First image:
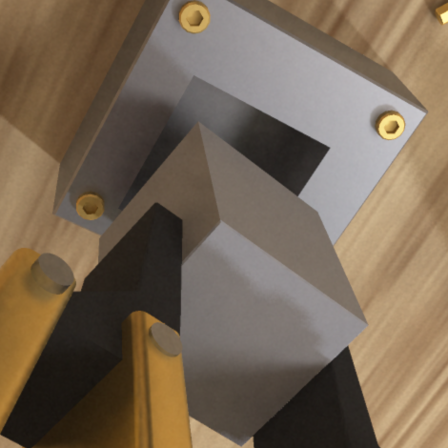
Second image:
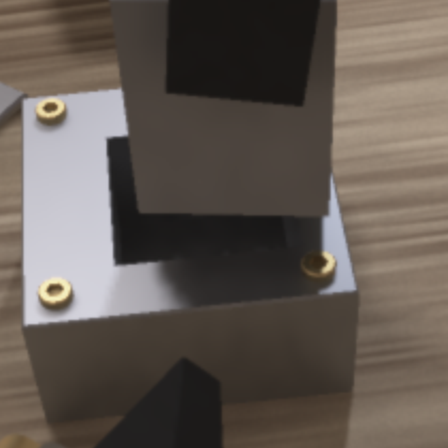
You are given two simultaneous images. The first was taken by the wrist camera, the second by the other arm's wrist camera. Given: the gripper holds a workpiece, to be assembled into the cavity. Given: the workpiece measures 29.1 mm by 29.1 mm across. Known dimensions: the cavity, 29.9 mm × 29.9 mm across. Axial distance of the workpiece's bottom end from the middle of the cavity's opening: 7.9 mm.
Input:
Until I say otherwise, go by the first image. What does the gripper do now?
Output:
Turn the workpiece 10 deg counterclockwise, as seen from its back end. Move the workpiece 5 mm right and 5 mm toward the camera. Then slide it straight in.
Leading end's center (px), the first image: x=208, y=224
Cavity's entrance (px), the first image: x=223, y=178
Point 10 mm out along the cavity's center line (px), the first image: x=229, y=200
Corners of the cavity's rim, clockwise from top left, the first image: x=193, y=75, x=330, y=147, x=249, y=269, x=118, y=208
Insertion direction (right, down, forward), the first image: [-0.08, -0.49, 0.87]
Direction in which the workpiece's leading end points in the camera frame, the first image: [-0.08, -0.49, 0.87]
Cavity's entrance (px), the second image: x=200, y=189
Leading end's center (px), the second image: x=239, y=150
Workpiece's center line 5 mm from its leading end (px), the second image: x=238, y=125
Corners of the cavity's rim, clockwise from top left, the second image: x=106, y=137, x=280, y=119, x=303, y=246, x=114, y=266
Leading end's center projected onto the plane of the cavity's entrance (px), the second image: x=241, y=186
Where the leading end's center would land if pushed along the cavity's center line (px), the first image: x=205, y=205
